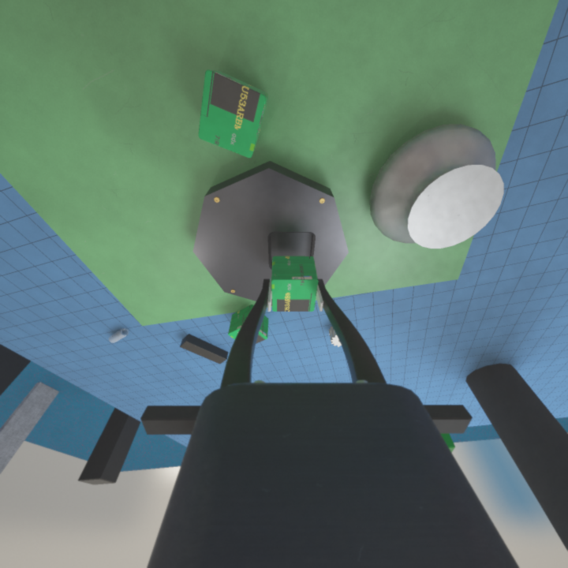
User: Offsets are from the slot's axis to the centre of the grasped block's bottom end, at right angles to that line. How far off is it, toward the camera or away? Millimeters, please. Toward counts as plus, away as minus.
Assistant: -8.0 mm

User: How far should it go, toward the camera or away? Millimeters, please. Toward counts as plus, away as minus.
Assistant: +8.0 mm

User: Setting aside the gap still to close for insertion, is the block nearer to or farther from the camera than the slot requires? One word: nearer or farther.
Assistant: farther
